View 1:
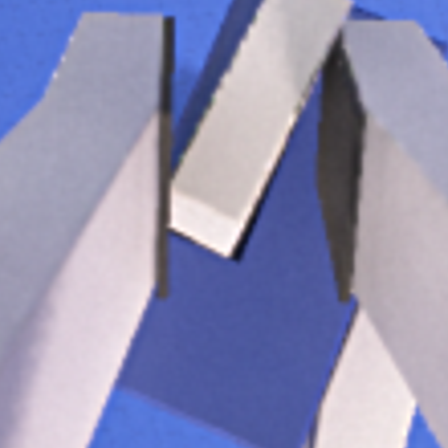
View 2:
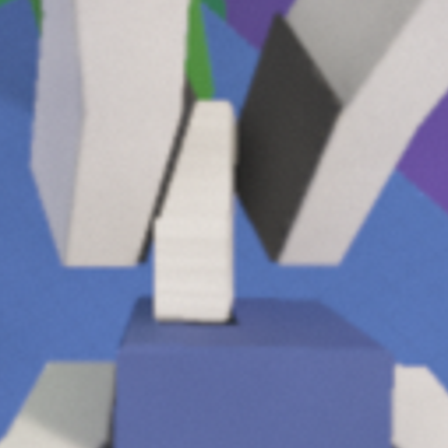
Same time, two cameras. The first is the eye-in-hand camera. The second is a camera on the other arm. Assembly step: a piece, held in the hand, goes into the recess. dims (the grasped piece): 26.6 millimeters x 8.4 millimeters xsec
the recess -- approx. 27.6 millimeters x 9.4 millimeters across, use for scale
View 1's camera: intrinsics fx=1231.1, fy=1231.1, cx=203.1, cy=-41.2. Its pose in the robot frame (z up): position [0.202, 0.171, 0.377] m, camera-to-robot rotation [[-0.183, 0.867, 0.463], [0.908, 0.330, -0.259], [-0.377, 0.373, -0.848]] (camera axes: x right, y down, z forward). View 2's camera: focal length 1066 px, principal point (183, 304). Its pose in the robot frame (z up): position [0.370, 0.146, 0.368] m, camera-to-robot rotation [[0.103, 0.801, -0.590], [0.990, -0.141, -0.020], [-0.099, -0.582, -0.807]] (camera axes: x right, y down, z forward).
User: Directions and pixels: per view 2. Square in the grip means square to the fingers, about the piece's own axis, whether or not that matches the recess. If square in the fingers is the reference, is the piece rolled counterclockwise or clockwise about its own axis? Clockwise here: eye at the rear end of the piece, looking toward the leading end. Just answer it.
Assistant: clockwise
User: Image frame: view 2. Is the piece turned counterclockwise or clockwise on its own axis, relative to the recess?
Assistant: clockwise
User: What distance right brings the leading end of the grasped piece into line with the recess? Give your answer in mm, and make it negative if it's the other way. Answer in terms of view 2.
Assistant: 0.0
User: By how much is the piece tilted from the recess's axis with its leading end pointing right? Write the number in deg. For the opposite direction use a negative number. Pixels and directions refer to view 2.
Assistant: 0
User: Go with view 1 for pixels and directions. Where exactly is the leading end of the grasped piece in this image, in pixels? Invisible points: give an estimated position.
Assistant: (247, 141)
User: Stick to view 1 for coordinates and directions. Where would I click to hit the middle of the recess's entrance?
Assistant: (247, 140)
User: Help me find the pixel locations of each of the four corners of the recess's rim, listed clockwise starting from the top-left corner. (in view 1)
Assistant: (254, 26), (324, 55), (239, 263), (166, 231)
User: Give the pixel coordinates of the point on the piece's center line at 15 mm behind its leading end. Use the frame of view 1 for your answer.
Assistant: (255, 114)
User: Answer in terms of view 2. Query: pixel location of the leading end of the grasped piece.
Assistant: (197, 309)
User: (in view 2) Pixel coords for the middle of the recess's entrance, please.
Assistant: (197, 312)
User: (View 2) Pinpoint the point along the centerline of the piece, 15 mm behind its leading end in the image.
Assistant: (198, 193)
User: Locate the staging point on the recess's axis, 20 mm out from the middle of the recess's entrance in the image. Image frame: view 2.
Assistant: (199, 156)
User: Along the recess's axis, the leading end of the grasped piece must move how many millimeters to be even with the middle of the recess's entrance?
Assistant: 0.4 mm
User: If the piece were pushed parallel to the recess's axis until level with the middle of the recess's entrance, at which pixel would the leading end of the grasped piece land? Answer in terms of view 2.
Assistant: (197, 312)
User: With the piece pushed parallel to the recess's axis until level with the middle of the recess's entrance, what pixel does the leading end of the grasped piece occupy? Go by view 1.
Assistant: (246, 142)
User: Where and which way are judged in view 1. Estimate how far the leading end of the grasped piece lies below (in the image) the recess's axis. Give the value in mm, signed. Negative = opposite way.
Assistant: 0.2
